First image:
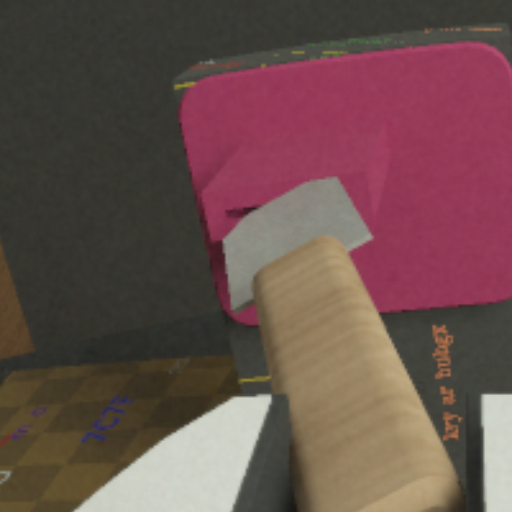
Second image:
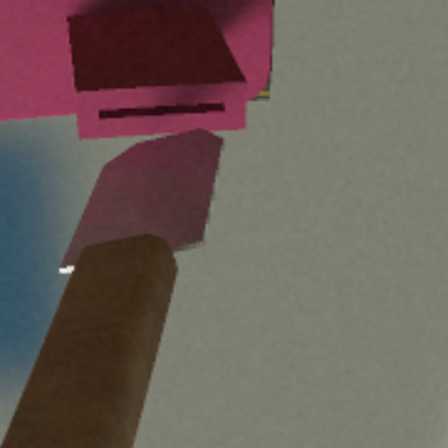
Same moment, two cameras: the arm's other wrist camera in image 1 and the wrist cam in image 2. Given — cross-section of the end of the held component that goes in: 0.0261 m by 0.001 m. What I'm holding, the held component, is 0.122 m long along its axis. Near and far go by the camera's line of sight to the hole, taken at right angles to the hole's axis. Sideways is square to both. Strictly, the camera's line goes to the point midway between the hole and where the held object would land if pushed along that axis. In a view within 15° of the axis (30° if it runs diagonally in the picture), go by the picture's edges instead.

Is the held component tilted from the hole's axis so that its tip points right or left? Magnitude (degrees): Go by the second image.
right, 15°
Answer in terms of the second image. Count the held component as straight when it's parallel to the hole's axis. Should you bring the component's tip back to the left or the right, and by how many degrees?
The left, 15°
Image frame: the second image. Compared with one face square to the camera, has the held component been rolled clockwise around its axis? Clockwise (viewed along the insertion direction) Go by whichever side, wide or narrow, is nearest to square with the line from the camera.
no
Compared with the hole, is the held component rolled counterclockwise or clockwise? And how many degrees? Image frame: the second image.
counterclockwise, 18°
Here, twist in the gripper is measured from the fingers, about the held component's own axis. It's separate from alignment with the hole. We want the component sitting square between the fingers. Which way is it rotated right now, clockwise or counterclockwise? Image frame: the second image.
Right now it's rotated counterclockwise, by 23°.
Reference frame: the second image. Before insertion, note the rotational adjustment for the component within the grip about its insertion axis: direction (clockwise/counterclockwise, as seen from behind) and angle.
Clockwise, 23°
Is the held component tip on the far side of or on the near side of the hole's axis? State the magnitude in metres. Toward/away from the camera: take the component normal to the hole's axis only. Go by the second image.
far side, 0.004 m
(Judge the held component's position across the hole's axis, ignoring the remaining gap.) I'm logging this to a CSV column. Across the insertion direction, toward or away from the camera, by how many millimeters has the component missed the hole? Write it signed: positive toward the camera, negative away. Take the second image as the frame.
-4
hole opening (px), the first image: (286,206)
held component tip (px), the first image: (277,199)
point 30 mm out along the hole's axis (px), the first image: (259,257)
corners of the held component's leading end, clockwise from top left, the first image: (246,215), (306,181), (307,183), (247,216)
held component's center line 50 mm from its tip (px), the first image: (305,283)
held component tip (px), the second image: (168,136)
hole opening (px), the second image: (162,110)
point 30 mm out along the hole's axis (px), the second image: (182,179)
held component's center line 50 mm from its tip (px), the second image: (124,272)
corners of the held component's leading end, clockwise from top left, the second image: (136,142), (200,128), (200,130), (137,144)
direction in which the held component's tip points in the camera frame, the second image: [0.27, -0.59, 0.76]
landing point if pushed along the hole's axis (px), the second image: (165,125)
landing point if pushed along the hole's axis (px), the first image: (281,191)
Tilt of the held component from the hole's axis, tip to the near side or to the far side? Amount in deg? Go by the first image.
far side, 9°
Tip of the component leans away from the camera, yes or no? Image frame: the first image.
Yes
